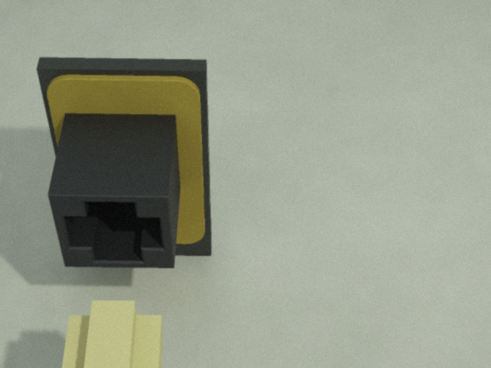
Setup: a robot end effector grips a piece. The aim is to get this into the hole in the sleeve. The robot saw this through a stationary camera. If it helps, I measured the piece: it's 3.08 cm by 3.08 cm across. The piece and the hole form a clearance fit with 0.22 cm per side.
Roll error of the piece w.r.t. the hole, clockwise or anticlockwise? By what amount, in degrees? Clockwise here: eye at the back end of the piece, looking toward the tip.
1° clockwise

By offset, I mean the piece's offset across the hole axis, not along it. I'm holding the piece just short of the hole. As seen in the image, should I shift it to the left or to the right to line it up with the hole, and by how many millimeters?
To the left, 5 mm

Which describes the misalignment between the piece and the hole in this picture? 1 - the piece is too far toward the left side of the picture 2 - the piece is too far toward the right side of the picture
2

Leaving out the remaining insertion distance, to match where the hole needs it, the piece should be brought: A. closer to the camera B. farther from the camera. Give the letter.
B

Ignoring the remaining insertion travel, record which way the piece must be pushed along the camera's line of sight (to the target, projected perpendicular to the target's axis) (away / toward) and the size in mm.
Away, 1 mm

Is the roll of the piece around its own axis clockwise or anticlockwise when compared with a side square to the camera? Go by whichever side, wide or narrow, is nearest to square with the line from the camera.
anticlockwise

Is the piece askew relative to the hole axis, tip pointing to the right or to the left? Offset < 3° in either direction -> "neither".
neither
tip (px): (117, 327)
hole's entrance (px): (113, 233)
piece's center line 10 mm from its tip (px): (114, 352)
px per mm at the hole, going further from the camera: 1.7
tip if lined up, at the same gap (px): (100, 327)
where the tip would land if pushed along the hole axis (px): (128, 233)
